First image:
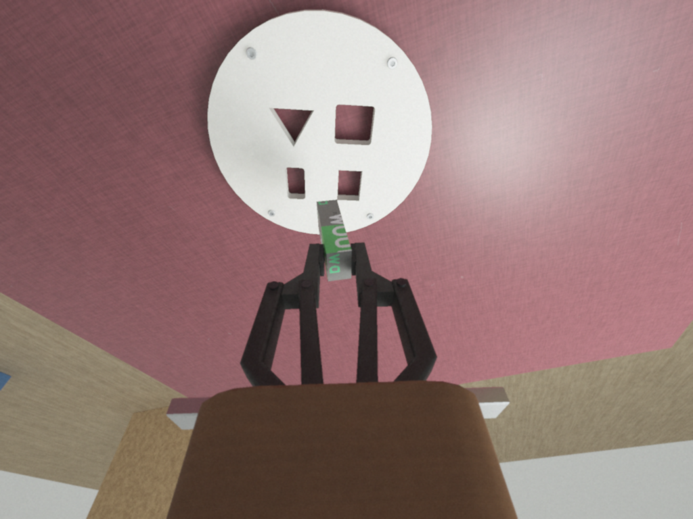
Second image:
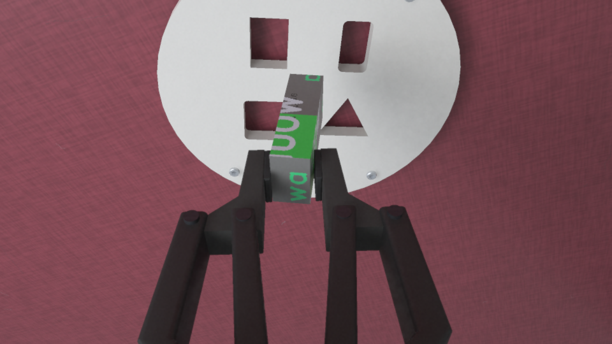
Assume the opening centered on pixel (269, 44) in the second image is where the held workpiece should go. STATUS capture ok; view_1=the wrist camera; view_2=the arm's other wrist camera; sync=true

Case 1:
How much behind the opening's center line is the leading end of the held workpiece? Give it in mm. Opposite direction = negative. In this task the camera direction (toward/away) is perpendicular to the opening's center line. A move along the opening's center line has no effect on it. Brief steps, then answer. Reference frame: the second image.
The second image: tip at (306, 97), opening at (269, 44)
The first image: tip at (327, 214), opening at (349, 186)
Let g be the gap along the axis, d the offset away from the second image's camera, and s the offset to the right in the second image
s ≈ 15.9 mm
In the second image it looks 19.5 mm out along the axis: 0.48 g + 0.88 d - 0.06 s = 19.5
In the first image it looks 16.4 mm out along the axis: 0.5 g - 0.86 d - 0.09 s = 16.4
Solving: g = 39.0 mm, d = 2.0 mm
So: 2.0
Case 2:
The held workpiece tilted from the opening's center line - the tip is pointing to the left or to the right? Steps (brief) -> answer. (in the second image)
Tip at (306, 97)
30 mm back along its center line: (297, 144)
If it were straight, that would be at (309, 144)
The difference has a component of 11.9 px to the left
At about 2.79 px/mm, that's 11.9 / 2.79 = 4.3 mm
Its back end leans asin(4.3 / 30) = 8° that way, so its tip points to the right
So: Right
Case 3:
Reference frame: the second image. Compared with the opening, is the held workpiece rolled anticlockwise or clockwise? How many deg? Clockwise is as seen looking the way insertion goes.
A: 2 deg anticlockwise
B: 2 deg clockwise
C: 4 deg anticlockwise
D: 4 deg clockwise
C
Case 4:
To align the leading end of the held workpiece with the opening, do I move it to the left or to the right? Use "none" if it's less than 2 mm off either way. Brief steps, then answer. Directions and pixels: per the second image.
Tip at (306, 97), opening at (269, 44)
Gap along the axis ≈ 39.0 mm
Pushed straight in, it lands at (303, 48)
Its miss has a component of 34.8 px to the right
Scale that way ≈ 2.18 px/mm
Offset = 34.8 / 2.18 = 16.0 mm
So: Left
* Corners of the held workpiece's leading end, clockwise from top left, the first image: (316, 201), (337, 199), (337, 225), (318, 228)
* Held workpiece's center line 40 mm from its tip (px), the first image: (336, 255)
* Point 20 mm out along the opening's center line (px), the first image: (350, 200)
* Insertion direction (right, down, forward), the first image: [-0.03, -0.69, 0.72]
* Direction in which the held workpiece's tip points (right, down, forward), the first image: [-0.18, -0.68, 0.71]
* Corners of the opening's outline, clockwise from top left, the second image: (249, 17), (289, 19), (287, 69), (250, 67)
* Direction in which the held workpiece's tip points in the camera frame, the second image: [0.11, -0.69, 0.72]
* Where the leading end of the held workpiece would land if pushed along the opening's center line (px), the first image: (327, 183)
